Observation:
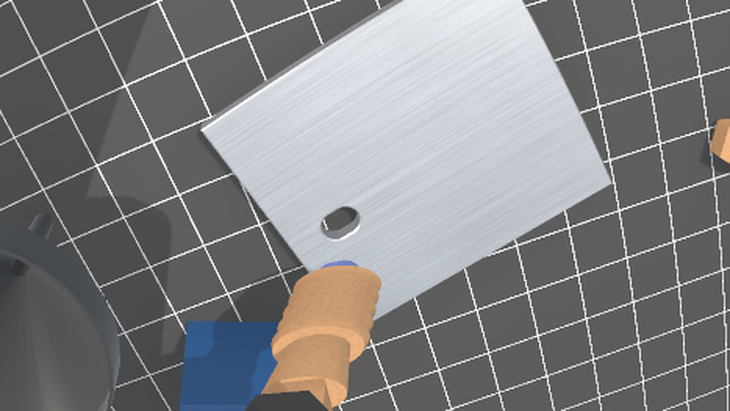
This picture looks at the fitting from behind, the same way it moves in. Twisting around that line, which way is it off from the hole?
Clockwise.

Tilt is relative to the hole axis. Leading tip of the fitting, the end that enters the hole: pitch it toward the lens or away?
Toward the lens

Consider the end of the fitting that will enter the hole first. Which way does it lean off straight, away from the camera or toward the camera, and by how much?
Away from the camera, 5°

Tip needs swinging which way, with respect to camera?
Toward the camera.

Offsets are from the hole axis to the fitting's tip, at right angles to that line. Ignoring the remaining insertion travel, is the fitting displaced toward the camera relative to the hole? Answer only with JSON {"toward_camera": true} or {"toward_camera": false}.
{"toward_camera": true}

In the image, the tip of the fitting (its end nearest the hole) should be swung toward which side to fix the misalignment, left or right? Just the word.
left

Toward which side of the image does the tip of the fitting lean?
Right

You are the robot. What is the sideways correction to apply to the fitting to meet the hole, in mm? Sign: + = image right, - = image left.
+3 mm
